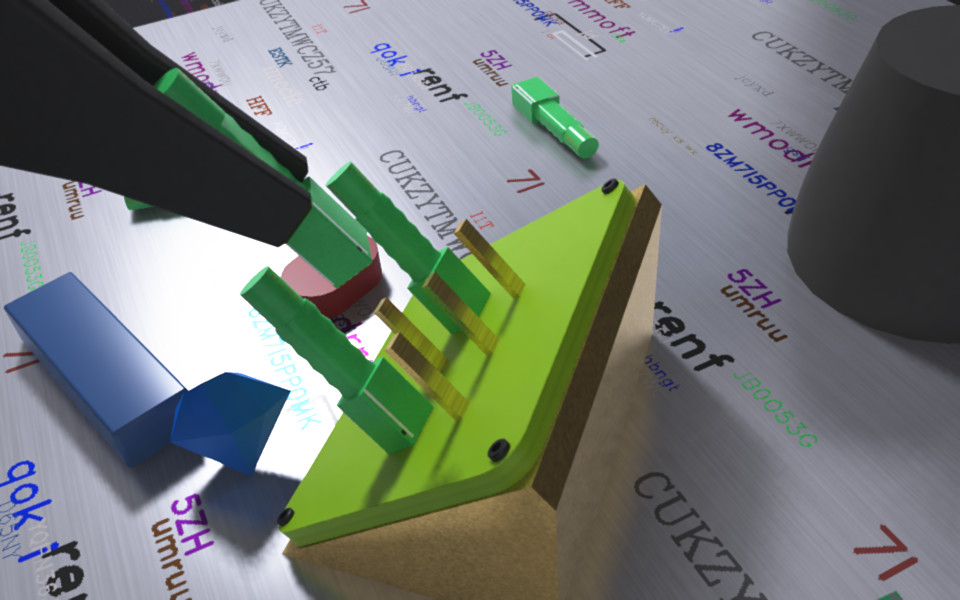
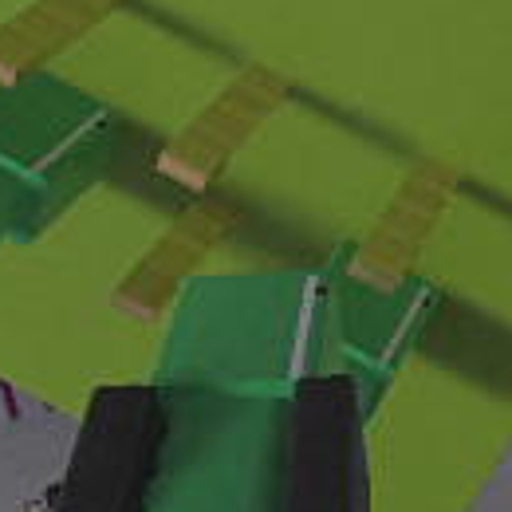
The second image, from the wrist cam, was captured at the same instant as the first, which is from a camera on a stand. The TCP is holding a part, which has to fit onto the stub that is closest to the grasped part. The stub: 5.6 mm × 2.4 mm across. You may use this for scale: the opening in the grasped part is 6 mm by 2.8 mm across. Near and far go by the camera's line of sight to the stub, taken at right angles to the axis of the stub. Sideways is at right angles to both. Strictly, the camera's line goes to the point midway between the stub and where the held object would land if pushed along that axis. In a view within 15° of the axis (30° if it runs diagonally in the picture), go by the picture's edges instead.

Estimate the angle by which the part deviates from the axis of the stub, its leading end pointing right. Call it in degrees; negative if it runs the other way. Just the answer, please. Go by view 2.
-11
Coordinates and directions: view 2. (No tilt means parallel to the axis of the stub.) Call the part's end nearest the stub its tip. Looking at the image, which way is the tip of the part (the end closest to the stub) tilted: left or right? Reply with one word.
left
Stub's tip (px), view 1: (392, 341)
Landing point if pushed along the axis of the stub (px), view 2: (339, 221)
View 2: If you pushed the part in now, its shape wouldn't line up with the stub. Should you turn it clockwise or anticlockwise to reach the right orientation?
Turn it clockwise.
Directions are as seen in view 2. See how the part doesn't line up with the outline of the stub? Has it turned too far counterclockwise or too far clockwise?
counterclockwise
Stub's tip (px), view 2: (372, 276)
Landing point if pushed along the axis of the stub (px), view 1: (412, 320)
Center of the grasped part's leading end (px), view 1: (351, 259)
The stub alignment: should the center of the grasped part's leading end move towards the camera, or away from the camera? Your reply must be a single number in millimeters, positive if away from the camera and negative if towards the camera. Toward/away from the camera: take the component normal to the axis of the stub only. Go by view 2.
3
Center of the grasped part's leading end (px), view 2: (265, 324)
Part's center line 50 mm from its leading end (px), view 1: (191, 113)
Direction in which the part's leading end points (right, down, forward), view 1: [0.58, 0.57, 0.58]
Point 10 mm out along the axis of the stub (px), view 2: (341, 323)
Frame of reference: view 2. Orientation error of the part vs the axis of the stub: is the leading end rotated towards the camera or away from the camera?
Away
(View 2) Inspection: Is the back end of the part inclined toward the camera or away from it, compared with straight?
The back end is inclined 11° toward the camera.
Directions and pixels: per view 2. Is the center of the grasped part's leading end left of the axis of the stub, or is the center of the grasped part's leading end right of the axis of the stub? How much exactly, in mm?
Left, 6 mm
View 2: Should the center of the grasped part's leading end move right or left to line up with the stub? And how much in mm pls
Right, 6 mm
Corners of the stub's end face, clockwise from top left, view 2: (353, 256), (398, 280), (390, 296), (345, 272)
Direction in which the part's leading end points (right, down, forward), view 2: [0.03, -0.52, 0.85]
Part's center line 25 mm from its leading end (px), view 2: (231, 472)
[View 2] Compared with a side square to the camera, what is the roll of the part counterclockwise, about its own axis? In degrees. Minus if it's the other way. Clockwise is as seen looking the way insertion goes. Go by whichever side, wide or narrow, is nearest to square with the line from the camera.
18
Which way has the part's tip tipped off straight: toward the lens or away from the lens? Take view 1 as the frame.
Away from the lens, by 16°.
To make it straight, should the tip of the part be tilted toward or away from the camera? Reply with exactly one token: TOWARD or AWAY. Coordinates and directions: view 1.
TOWARD
